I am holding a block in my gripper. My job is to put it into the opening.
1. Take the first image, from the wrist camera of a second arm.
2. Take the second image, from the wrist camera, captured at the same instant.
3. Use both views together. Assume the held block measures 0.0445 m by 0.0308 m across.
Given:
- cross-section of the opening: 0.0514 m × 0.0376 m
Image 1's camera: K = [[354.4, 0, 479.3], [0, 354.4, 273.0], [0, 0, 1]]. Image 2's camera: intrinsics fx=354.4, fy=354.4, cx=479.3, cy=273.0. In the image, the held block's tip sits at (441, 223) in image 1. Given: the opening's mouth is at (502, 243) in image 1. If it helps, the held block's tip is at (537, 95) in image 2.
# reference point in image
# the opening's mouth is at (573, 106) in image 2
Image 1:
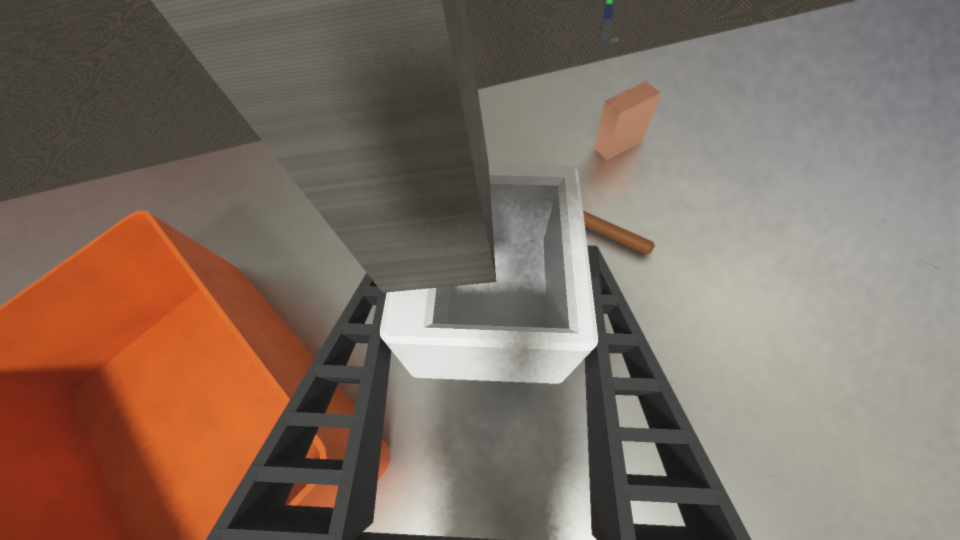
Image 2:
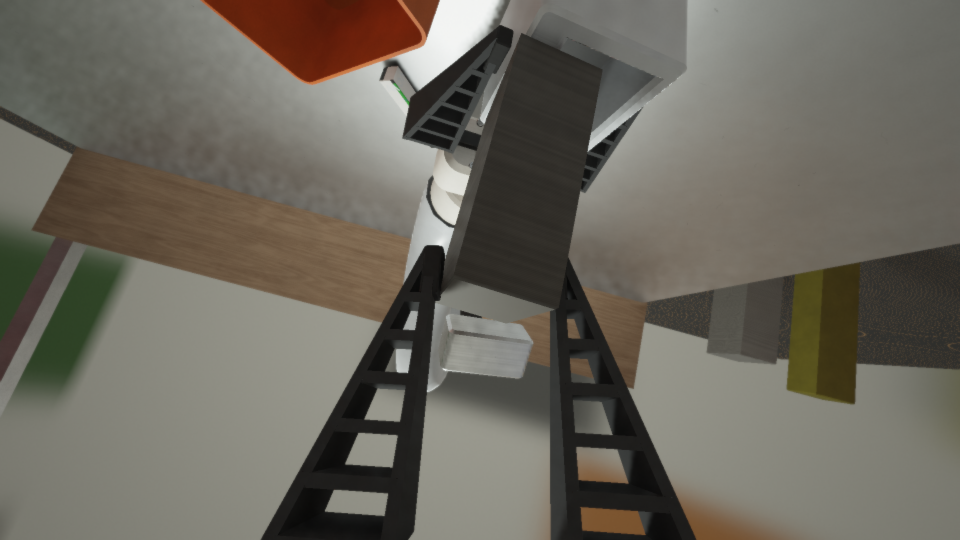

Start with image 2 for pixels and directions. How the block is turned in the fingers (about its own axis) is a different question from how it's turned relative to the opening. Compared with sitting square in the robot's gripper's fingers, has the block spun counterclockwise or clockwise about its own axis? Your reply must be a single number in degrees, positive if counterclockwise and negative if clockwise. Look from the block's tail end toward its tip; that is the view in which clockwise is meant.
-16
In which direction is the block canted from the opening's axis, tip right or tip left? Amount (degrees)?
Right, 6°
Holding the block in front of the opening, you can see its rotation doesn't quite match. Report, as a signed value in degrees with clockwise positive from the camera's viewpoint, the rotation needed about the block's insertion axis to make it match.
+5 degrees
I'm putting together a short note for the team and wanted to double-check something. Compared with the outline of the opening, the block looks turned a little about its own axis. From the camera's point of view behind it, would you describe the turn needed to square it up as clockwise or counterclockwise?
Clockwise
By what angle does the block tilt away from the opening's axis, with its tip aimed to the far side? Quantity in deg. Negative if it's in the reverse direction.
5
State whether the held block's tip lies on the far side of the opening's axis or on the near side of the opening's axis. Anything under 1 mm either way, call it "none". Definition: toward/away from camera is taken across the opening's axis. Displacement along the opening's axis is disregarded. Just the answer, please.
Near side
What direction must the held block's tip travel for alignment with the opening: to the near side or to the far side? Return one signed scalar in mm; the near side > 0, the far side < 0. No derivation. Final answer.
-11.3
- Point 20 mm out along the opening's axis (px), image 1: (505, 200)
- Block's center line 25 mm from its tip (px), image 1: (417, 157)
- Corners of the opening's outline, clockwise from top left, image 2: (567, 43), (655, 81), (577, 148), (509, 125)
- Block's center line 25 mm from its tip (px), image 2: (524, 147)
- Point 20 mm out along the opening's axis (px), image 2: (569, 148)
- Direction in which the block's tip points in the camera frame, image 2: [0.24, -0.93, 0.28]
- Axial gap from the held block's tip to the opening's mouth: 4.5 mm
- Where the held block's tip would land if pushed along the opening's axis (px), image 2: (538, 86)
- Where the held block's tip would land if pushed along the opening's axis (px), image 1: (442, 232)
